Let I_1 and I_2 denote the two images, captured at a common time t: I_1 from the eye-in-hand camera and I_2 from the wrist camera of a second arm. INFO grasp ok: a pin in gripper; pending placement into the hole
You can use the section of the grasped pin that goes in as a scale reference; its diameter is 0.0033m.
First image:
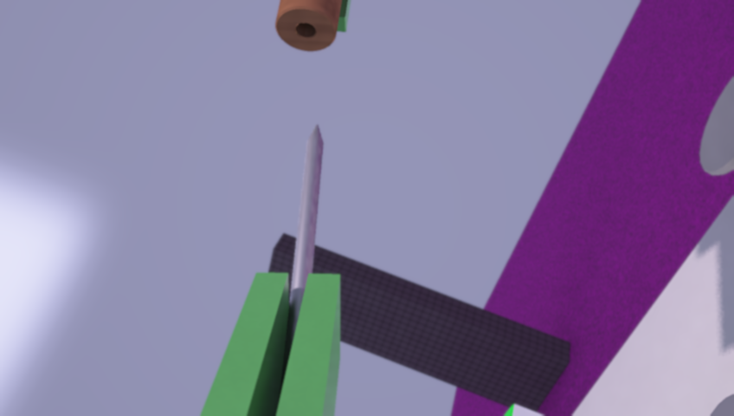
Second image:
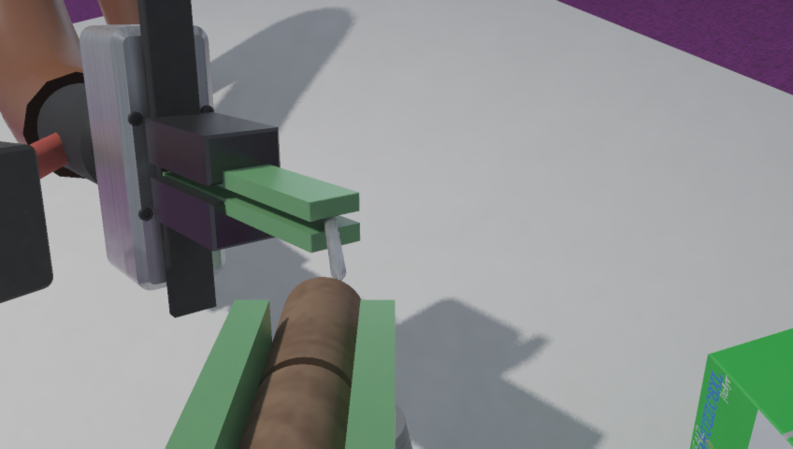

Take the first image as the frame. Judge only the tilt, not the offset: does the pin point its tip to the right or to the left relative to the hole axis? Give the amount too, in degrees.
2° left
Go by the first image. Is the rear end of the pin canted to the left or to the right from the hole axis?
Right
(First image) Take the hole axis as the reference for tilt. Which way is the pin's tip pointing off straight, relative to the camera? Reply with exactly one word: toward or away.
away
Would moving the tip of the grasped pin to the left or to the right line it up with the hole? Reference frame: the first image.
Left
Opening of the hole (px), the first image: [305, 30]
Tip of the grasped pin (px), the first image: [317, 125]
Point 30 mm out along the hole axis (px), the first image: [284, 143]
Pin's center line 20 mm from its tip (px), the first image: [309, 204]
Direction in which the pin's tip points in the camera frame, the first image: [0.02, -0.79, 0.61]
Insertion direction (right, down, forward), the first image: [0.09, -0.86, 0.49]
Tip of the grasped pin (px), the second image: [339, 281]
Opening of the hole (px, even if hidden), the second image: [324, 312]
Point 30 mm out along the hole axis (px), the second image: [338, 244]
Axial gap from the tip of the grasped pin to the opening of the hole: 24.6 mm
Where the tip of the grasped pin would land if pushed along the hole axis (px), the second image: [329, 342]
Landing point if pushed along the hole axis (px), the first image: [331, 34]
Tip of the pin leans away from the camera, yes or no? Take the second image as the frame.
No
